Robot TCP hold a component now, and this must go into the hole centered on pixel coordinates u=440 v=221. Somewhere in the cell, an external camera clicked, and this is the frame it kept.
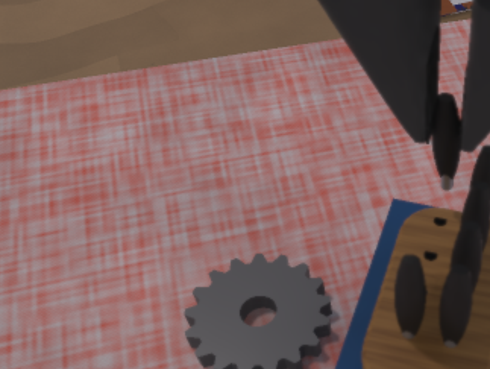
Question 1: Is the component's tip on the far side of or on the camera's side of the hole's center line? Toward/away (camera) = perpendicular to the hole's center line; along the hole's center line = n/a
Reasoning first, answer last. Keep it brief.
Lower end at x=446, y=185, hole at x=440, y=221
Gap along the axis ≈ 9.6 mm
Pushed straight in, it lands at x=445, y=206
Its miss has a component of 14.7 px away from the camera
Scale that way ≈ 2.54 px/mm
Offset = 14.7 / 2.54 = 5.8 mm
So: far side
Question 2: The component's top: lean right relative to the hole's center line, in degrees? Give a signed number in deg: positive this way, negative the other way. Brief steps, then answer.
Lower end at x=446, y=185
30 mm back along its center line: x=446, y=118
If it were straight, that would be at x=453, y=107
The difference has a component of 6.7 px left
At about 3.88 px/mm, that's 6.7 / 3.88 = 1.7 mm
Its top leans asin(1.7 / 30) = 3° that way, so its lower end points right
So: -3
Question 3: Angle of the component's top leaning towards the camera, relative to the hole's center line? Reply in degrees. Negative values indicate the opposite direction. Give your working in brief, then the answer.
If it were straight, the component would be seen about 42° from end-on
It's seen about 35° from end-on
Its top leans 42 - 35 = 7° towards the camera, so its lower end points away from the camera
So: 7
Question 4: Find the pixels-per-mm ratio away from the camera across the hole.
2.6
